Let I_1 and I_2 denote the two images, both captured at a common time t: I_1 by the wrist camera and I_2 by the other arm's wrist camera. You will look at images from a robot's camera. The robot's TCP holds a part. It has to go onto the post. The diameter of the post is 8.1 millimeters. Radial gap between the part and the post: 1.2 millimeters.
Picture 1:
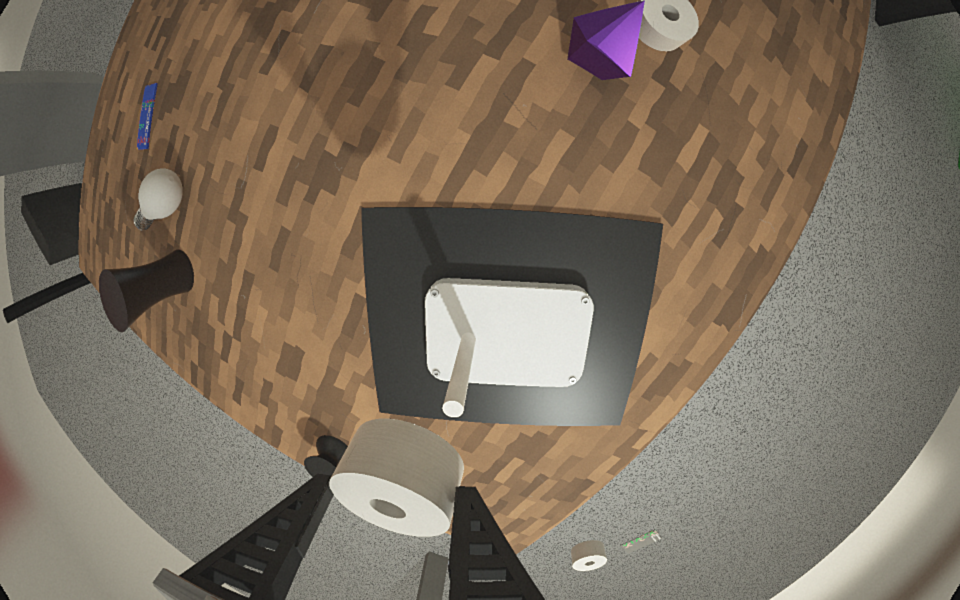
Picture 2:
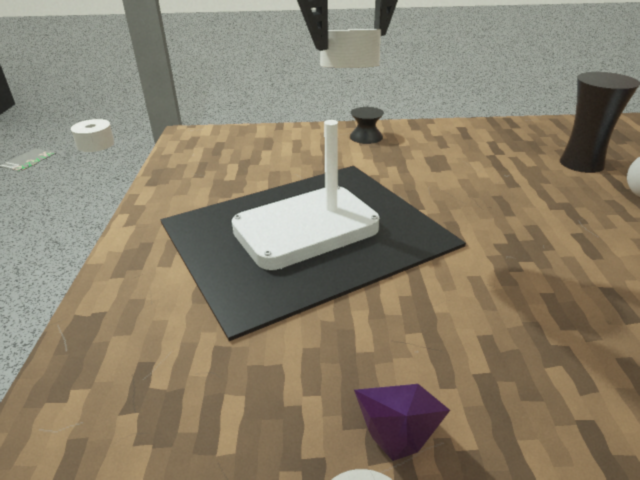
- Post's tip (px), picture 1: [452, 409]
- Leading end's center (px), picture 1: [408, 456]
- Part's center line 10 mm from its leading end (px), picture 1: [397, 482]
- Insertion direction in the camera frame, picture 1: [0.07, -0.33, 0.94]
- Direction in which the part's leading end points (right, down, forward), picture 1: [0.17, -0.48, 0.86]
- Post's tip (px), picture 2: [331, 122]
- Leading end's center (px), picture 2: [350, 65]
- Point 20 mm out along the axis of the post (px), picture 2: [330, 90]
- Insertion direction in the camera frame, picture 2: [0.02, 0.82, 0.57]
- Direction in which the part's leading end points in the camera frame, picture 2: [0.01, 0.91, 0.40]
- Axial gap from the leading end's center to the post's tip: 34.8 mm
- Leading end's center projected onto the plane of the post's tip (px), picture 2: [349, 123]
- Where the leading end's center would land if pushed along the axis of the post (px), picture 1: [429, 391]
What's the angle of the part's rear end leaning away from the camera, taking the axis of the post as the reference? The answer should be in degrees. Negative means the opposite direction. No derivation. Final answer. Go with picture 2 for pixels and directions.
11
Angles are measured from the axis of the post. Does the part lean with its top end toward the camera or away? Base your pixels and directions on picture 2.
away
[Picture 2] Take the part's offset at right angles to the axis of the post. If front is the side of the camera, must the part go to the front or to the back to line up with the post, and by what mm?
To the back, 1.6 mm.
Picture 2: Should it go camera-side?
No.
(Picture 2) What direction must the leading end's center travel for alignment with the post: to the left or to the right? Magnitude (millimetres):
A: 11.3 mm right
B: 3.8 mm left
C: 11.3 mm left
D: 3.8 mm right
C
